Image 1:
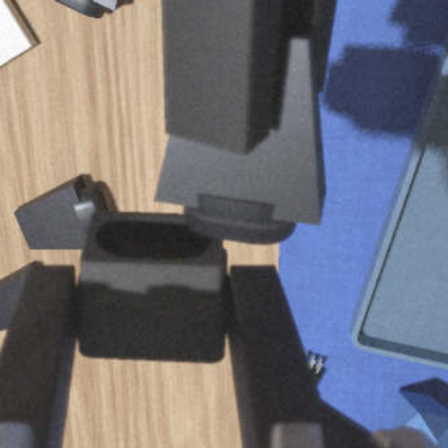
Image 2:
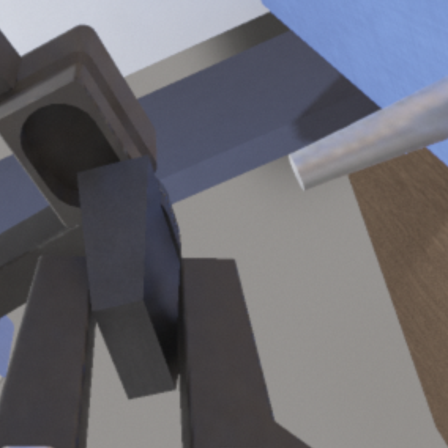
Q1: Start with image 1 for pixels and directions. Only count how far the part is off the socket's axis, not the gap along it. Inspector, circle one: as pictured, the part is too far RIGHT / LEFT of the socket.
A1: Right
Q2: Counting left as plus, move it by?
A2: 16.4 mm
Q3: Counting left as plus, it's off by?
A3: -16.4 mm
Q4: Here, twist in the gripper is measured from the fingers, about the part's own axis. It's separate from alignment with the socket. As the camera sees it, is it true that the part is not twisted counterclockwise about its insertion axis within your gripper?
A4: No
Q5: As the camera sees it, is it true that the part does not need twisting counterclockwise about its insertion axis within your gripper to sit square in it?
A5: Yes
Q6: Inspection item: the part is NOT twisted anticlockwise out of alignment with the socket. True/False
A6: True
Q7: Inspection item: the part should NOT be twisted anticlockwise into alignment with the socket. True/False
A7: False
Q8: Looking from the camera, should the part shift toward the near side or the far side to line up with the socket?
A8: Near side
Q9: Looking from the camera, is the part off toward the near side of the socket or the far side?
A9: Far side
